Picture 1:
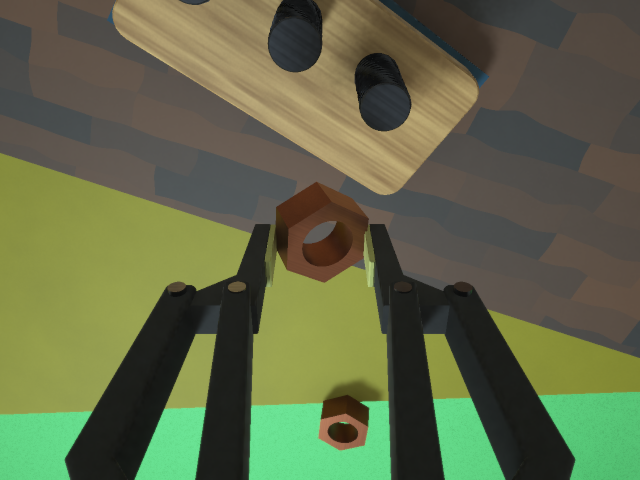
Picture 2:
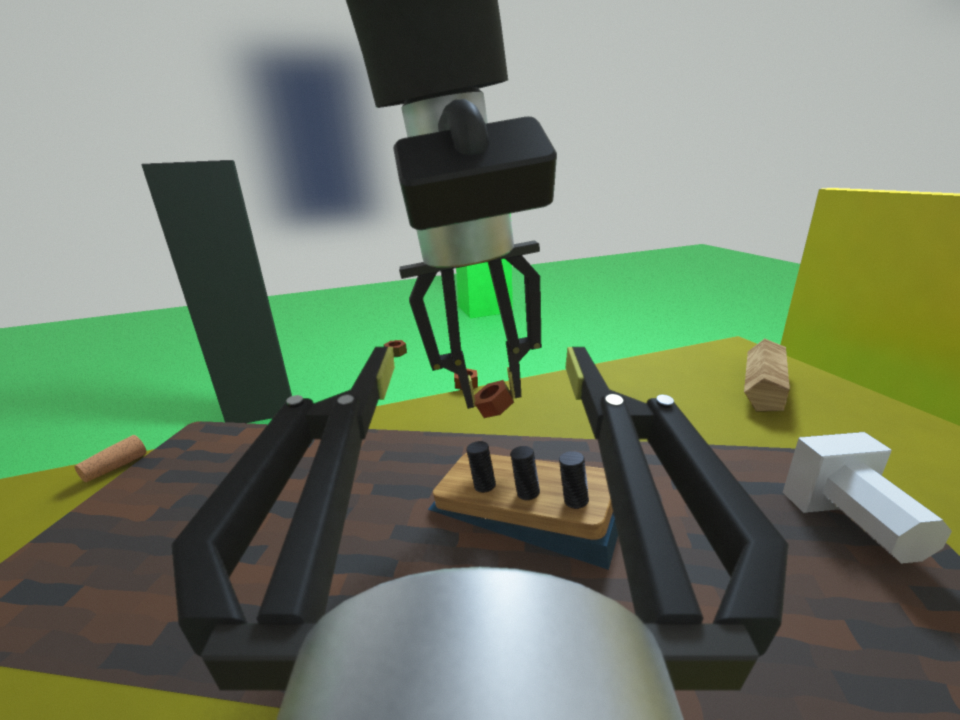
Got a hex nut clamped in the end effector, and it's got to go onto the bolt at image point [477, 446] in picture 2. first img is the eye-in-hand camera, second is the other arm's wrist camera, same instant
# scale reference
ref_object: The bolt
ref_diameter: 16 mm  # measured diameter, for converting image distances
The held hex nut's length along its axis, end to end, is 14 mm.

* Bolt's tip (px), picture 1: (385, 108)
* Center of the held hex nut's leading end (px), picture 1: (313, 222)
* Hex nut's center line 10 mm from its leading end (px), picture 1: (323, 238)
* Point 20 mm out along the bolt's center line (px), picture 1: (393, 135)
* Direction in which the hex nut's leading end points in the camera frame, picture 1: [-0.34, -0.53, 0.78]
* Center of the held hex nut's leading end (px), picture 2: (498, 405)
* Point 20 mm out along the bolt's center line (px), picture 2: (472, 421)
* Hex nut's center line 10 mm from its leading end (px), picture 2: (491, 395)
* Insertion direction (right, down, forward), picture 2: [0.17, 0.92, 0.35]
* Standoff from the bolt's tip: 9 mm
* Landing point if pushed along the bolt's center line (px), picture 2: (500, 416)
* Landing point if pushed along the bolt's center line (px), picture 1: (313, 207)

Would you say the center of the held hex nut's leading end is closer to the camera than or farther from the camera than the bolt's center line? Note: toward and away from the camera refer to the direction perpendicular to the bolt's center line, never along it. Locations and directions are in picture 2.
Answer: Farther

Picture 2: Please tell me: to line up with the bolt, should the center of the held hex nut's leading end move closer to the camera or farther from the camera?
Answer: Closer

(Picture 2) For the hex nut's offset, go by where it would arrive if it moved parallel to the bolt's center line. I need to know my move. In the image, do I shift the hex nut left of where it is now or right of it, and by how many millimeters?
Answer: Left of it, 20 mm

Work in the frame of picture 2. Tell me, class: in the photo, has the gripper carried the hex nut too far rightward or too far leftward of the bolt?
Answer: It has carried it too far rightward.

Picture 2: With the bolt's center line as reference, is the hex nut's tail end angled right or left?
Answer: Left

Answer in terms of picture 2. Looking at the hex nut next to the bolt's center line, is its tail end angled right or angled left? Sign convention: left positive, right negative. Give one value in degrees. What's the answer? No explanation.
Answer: 20
